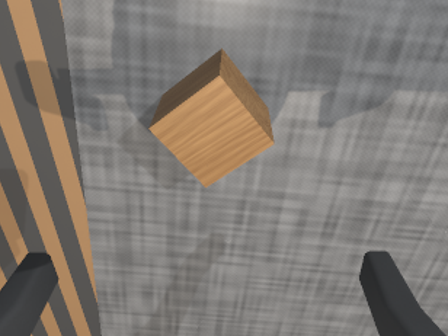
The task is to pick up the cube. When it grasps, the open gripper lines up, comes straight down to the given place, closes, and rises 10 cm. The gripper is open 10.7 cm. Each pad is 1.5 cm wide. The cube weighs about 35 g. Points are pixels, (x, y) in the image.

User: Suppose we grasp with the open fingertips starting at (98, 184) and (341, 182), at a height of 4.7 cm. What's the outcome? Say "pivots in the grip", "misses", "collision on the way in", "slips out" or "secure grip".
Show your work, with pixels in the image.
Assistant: Way in: clear.
Between the pads: nothing. They close 0.9 cm short of it.
Answer: misses
